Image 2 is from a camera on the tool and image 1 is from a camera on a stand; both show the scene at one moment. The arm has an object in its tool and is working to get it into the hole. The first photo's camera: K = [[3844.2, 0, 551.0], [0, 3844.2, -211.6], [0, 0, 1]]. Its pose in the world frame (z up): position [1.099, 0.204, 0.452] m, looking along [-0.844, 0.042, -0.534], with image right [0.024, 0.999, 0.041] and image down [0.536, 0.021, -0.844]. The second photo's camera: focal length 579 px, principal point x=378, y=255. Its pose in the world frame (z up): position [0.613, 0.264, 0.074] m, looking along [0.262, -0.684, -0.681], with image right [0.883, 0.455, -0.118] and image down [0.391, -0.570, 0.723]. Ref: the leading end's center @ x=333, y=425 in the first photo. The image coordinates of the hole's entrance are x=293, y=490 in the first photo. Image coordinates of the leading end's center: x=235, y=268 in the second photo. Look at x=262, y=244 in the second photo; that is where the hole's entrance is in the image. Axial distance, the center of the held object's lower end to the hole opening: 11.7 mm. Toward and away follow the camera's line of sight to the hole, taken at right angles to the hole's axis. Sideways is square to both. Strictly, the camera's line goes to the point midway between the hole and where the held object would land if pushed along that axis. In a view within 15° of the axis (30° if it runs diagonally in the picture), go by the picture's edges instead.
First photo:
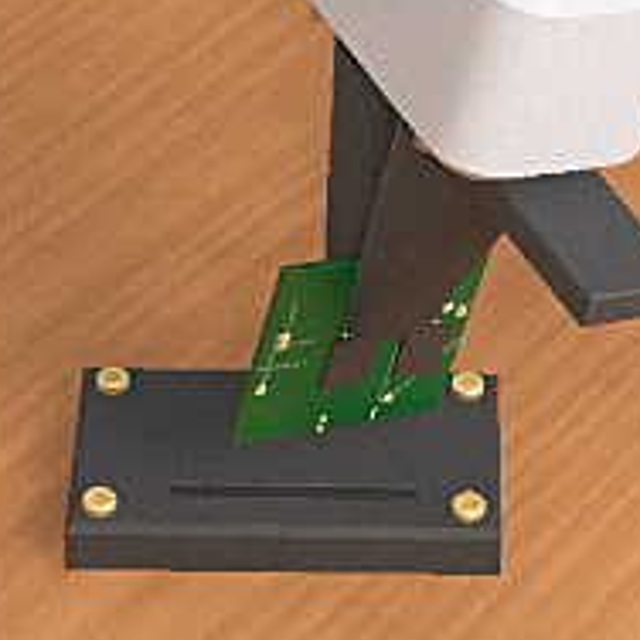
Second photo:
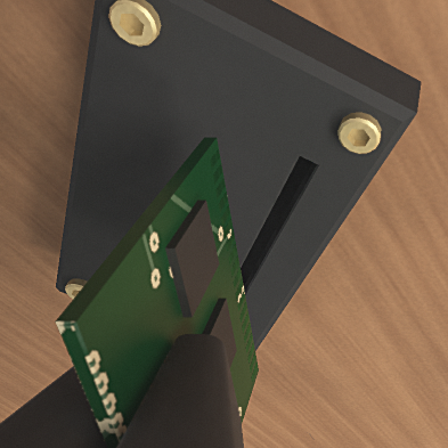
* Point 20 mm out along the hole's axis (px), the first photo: x=294, y=399
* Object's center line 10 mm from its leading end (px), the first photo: x=348, y=378
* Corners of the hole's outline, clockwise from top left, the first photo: x=171, y=483, x=416, y=486, x=416, y=498, x=170, y=494
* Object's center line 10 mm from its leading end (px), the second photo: x=215, y=311
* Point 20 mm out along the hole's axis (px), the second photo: x=226, y=344
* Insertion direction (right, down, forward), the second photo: [0.12, -0.72, 0.68]
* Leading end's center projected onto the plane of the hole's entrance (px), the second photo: x=256, y=213
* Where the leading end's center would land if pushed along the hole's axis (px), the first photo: x=332, y=478

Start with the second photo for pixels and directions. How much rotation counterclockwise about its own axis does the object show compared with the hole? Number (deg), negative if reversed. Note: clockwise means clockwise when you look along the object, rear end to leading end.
30

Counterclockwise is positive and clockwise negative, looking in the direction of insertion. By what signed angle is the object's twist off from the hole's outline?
+30°

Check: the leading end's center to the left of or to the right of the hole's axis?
Left

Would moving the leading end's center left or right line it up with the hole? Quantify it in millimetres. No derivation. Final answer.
3 mm right

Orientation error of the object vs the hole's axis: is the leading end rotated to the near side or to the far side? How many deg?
14 degrees to the far side

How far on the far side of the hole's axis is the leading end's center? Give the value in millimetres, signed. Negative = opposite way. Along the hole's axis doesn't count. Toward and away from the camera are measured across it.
-7

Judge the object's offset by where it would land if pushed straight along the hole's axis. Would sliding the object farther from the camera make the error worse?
No
